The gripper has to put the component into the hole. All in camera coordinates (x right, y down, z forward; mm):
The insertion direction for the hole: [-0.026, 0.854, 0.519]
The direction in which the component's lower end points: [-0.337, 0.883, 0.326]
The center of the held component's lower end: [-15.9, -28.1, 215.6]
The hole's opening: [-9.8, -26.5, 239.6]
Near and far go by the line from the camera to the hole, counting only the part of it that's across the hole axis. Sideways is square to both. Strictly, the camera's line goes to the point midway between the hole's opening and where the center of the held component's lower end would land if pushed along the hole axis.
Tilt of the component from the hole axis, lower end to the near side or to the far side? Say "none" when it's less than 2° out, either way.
near side
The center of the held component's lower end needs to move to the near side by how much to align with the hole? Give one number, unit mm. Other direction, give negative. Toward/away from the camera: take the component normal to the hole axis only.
-19
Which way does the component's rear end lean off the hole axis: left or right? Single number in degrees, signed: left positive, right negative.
-18.8
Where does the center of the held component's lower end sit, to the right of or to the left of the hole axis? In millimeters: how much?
left, 7 mm
